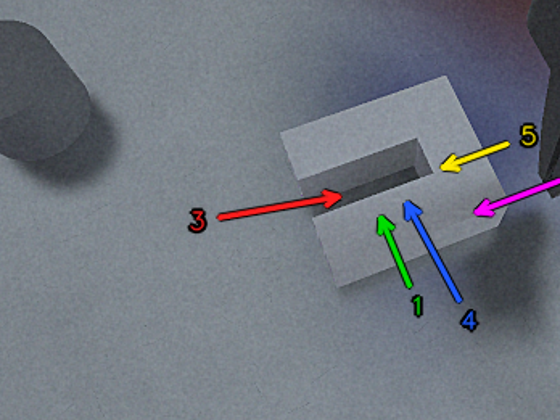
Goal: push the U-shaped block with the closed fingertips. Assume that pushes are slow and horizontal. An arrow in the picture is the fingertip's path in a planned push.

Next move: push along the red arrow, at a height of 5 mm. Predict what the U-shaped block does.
It slides along with almost no turn.
